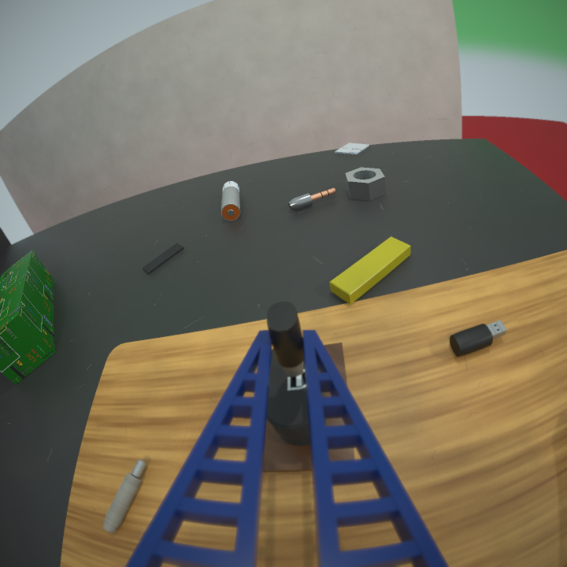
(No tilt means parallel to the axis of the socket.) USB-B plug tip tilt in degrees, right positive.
-3.6
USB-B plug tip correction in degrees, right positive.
3.6
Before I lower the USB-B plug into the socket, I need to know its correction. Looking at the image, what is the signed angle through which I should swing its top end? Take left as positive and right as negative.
3.6°
